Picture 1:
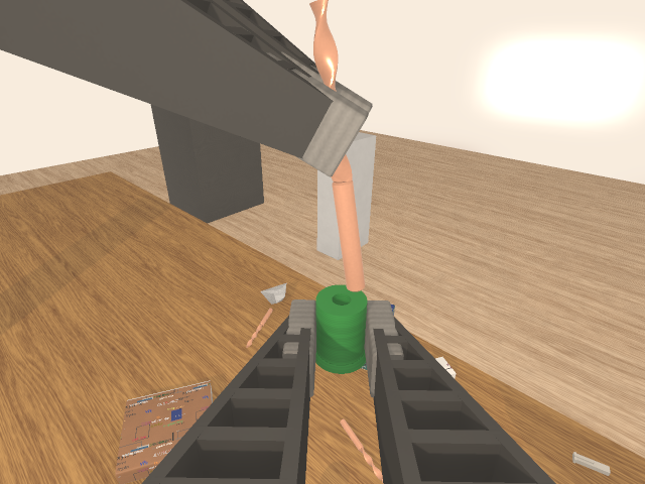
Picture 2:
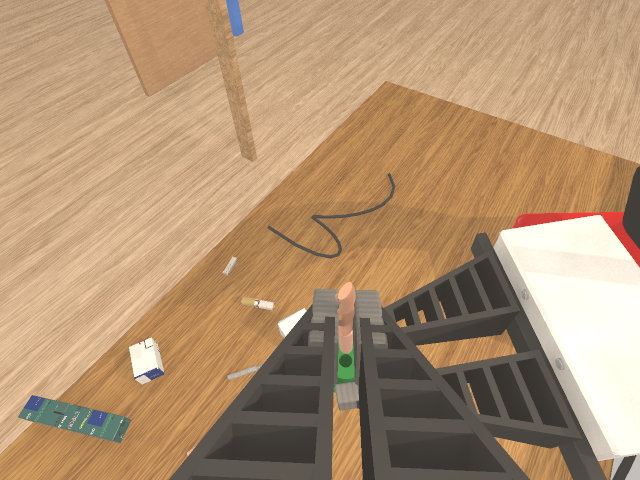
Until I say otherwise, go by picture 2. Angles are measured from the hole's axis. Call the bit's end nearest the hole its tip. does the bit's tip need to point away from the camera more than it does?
no
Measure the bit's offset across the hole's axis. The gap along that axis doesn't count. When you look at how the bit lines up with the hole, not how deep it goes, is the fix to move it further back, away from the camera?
No
